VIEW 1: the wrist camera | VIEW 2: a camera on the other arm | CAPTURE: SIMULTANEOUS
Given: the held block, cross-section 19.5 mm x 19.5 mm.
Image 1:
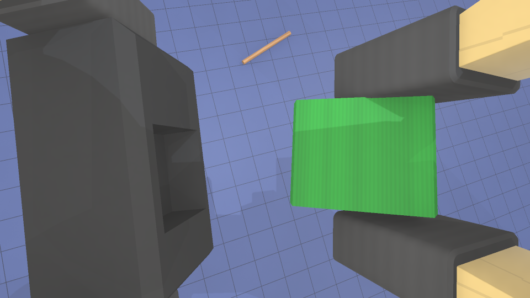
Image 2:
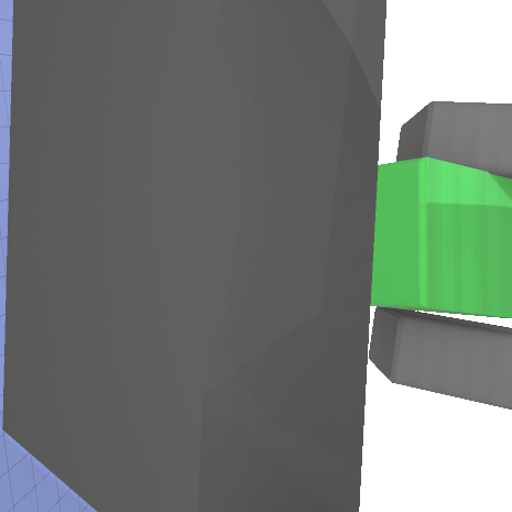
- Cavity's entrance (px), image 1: [183, 172]
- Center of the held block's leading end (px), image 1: [301, 156]
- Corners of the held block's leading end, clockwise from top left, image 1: [293, 103], [310, 123], [307, 196], [290, 202]
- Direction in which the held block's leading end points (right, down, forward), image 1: [-0.95, -0.01, 0.32]
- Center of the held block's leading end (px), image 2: [351, 233]
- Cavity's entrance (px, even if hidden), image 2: [245, 246]
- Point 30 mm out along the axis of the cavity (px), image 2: [385, 238]
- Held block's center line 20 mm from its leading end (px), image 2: [445, 249]
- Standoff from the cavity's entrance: 26.3 mm
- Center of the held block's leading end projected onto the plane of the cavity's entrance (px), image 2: [227, 239]
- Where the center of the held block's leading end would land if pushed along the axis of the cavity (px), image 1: [188, 169]

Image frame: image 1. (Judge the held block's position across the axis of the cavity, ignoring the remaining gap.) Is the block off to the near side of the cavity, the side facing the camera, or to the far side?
far

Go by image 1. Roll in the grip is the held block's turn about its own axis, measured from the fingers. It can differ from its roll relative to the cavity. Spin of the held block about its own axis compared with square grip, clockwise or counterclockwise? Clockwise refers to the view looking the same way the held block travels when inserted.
Clockwise

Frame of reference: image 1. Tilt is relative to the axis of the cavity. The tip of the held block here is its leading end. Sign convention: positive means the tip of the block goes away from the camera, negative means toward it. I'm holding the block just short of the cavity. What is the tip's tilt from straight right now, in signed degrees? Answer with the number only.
10

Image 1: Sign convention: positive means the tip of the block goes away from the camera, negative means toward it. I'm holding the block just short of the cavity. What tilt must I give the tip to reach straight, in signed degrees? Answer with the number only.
-10

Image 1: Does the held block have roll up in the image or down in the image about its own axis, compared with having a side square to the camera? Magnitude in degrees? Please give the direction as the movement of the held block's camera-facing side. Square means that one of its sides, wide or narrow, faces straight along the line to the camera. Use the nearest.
Up, 5°

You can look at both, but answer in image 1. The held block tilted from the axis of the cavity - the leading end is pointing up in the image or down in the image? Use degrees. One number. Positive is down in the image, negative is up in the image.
-8

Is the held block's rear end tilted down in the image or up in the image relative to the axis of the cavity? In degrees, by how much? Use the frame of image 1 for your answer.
Down, 8°

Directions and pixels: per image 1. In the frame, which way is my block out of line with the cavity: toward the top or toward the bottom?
top

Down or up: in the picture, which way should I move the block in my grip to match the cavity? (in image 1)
down

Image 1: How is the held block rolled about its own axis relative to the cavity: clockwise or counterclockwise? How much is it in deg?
Clockwise, 8°
